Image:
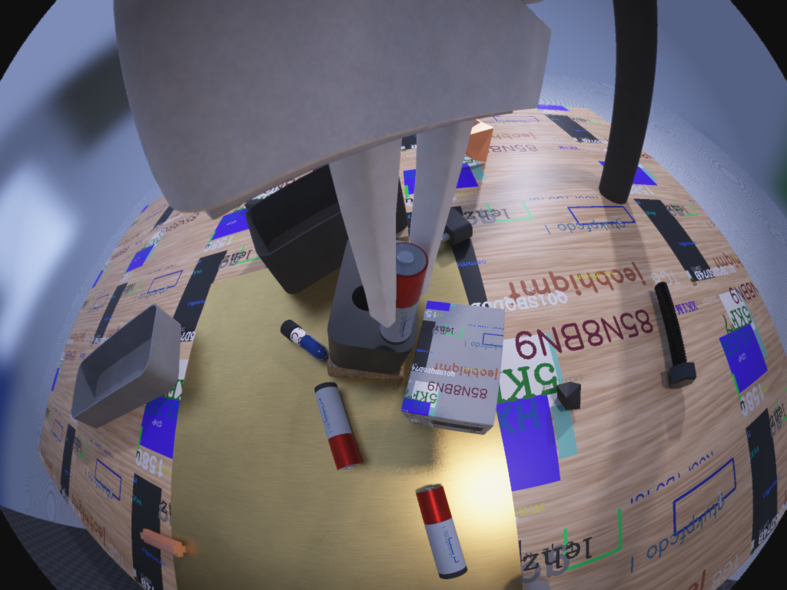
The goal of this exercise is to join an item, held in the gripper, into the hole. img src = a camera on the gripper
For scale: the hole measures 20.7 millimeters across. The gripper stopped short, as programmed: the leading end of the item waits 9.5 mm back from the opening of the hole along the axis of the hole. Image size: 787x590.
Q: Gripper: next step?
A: Swing the item's rear end 6° right and 3° away from the camera, pivoting on its tip. Shift the item 22.0 mm left and 24.1 mm away from the camera. Then slide it straight in.
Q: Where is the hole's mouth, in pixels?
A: [367, 297]
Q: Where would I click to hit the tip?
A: [395, 331]
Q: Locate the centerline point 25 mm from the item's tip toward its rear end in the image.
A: [398, 309]
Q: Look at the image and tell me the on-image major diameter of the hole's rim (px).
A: 31
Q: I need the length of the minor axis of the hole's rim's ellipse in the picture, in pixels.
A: 26
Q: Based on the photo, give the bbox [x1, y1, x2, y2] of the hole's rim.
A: [351, 284, 383, 311]
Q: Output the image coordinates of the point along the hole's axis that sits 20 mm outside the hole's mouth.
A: [370, 279]
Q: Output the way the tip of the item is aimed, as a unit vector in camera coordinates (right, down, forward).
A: [-0.06, 0.54, 0.84]
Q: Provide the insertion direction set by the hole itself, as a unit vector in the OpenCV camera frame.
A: [-0.17, 0.55, 0.81]
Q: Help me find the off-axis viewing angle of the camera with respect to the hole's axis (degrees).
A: 34
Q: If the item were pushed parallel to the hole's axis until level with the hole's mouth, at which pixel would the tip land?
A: [392, 337]
